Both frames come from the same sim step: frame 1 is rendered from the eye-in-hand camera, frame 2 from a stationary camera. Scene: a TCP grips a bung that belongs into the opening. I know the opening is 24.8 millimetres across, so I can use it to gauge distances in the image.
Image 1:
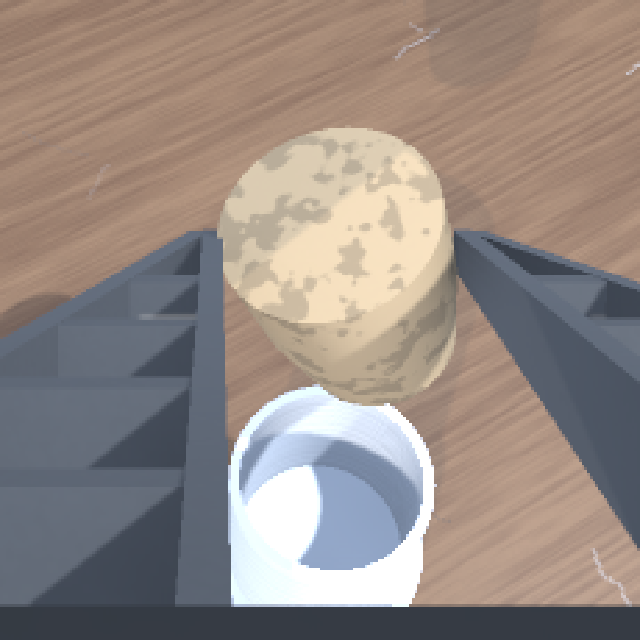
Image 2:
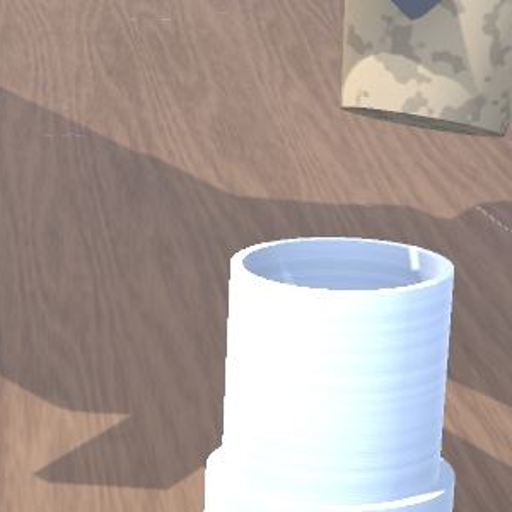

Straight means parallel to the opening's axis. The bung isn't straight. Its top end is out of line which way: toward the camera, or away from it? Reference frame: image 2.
away

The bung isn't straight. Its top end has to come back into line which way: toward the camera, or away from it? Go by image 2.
toward

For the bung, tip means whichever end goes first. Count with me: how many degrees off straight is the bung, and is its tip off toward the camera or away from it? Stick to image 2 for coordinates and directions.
16 degrees, toward the camera.

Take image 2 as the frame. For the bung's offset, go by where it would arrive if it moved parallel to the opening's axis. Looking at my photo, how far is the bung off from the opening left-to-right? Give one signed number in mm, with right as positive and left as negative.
+8.6 mm

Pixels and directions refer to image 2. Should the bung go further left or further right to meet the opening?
left

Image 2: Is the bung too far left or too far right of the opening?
right

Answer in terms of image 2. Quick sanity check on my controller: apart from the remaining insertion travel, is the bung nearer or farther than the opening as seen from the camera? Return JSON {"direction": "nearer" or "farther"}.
{"direction": "nearer"}

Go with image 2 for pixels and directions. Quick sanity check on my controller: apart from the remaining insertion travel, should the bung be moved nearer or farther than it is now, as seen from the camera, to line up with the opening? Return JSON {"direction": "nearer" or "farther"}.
{"direction": "farther"}

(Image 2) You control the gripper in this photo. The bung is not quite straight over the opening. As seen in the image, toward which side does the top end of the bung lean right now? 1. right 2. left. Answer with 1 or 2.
1

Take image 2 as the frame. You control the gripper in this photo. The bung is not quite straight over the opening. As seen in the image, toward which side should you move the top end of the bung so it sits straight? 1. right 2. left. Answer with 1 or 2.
2

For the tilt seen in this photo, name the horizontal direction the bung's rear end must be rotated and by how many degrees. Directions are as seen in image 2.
Left, 9°
